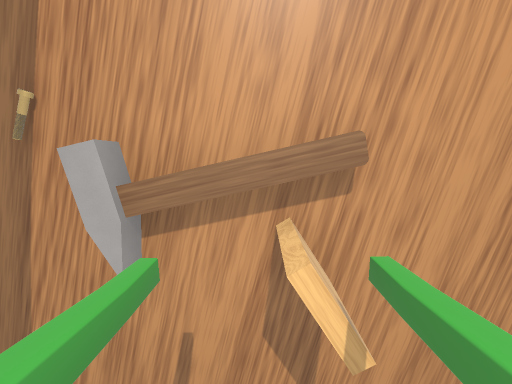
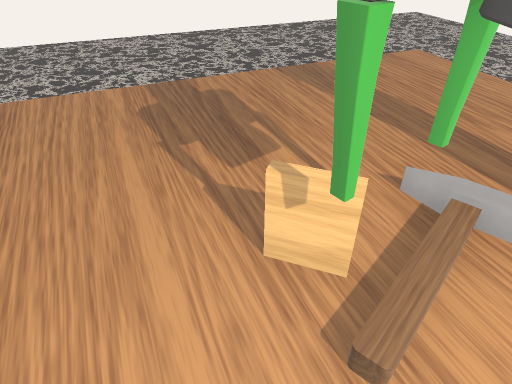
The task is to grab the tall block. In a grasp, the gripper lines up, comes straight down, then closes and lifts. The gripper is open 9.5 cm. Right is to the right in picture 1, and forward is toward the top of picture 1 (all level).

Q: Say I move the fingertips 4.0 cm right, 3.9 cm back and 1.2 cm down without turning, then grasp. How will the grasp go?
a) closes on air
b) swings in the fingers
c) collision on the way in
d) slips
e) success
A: e

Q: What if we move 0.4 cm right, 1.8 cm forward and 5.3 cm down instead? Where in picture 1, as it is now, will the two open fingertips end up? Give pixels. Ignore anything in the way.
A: (197, 205) and (339, 203)

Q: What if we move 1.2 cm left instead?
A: (134, 269) and (343, 268)

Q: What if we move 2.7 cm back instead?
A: (162, 321) and (364, 321)

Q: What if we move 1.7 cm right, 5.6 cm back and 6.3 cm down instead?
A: (222, 296) and (346, 295)

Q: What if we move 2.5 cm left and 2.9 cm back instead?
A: (110, 325) and (309, 325)

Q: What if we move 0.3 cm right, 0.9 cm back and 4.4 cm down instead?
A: (194, 248) and (339, 247)

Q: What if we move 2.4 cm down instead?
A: (178, 249) and (348, 247)
